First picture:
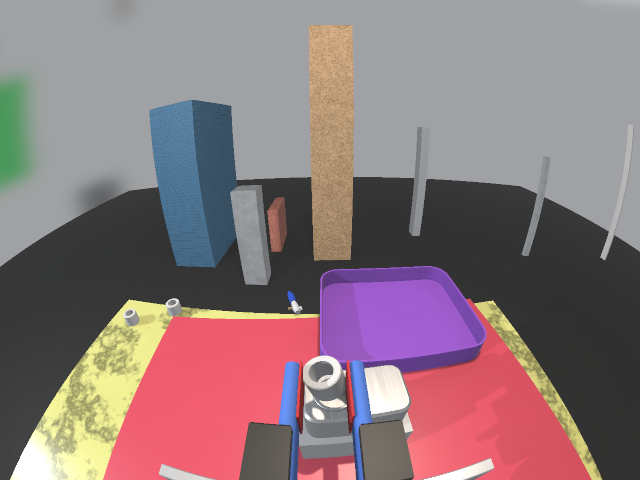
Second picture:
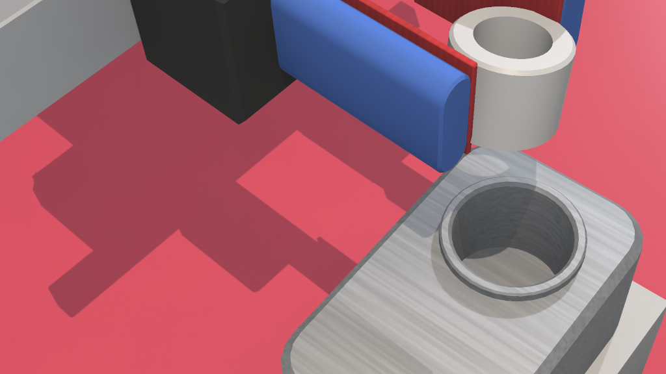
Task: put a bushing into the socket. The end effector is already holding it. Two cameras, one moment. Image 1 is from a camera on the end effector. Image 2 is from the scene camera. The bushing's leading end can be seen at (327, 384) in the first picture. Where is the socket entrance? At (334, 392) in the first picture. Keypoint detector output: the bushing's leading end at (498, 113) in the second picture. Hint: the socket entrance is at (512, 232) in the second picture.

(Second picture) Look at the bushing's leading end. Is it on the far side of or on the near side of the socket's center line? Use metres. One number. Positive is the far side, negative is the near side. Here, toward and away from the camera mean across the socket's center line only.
0.008
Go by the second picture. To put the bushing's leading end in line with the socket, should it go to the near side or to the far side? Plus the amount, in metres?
0.008 m to the near side
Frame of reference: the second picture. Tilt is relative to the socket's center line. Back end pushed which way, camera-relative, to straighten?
Toward the camera.
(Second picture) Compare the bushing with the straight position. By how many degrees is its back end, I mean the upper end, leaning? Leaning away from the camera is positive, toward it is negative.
+13°
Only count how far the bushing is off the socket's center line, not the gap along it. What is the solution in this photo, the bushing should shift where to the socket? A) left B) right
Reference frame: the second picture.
B
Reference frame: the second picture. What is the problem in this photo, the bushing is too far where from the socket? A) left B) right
A
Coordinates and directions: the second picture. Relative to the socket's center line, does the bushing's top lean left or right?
right
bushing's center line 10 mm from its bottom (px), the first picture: (323, 376)
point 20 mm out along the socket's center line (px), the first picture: (334, 376)
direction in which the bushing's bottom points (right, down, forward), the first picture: [0.24, 0.86, 0.46]
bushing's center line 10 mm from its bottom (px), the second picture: (507, 67)
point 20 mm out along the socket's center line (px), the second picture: (521, 168)
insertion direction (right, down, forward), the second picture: [0.06, 0.61, 0.79]
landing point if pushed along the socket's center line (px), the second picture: (490, 195)
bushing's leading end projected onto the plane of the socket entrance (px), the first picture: (327, 403)
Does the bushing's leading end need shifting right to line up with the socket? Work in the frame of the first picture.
yes
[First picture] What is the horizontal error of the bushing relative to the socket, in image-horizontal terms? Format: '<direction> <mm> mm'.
left 4 mm
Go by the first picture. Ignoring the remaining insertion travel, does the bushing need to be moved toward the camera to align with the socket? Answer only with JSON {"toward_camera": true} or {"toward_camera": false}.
{"toward_camera": false}
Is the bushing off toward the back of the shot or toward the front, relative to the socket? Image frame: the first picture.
Toward the front
